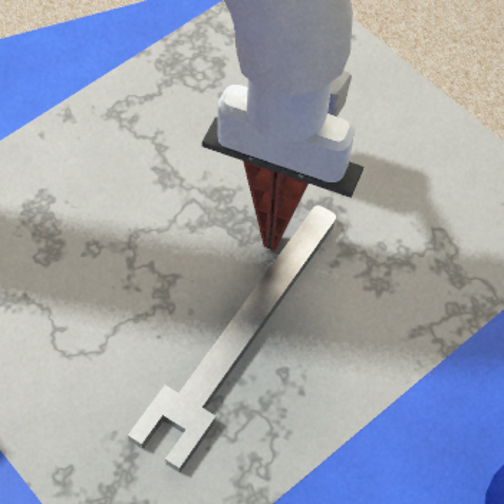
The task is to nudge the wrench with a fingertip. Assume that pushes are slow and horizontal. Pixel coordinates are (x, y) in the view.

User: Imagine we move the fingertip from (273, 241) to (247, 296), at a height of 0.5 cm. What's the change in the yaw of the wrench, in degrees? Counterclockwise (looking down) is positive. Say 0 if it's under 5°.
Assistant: 0
